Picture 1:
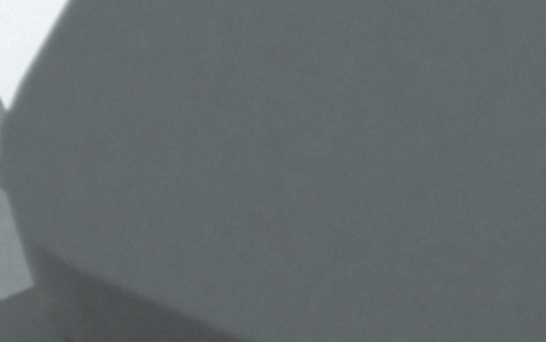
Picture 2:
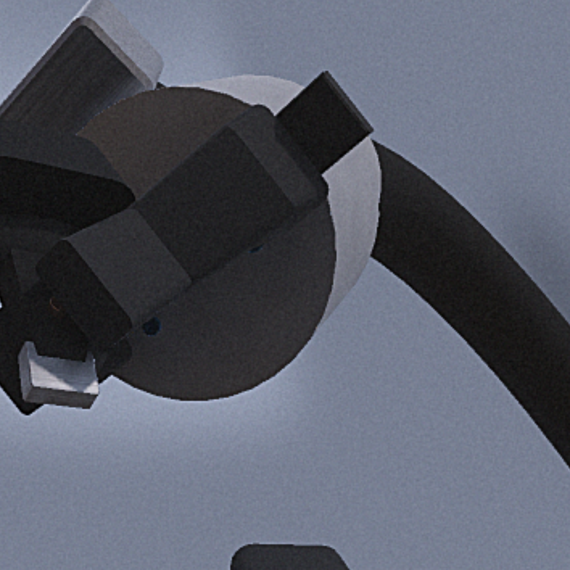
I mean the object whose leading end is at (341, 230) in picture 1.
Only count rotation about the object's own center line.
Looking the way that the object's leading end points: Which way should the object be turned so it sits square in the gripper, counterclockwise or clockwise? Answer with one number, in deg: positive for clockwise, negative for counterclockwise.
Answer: -20

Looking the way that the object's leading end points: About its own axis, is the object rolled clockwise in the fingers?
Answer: Yes

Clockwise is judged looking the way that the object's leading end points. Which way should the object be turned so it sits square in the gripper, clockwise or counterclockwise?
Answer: Counterclockwise

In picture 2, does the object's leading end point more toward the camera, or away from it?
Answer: Toward

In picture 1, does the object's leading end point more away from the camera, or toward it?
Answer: Away
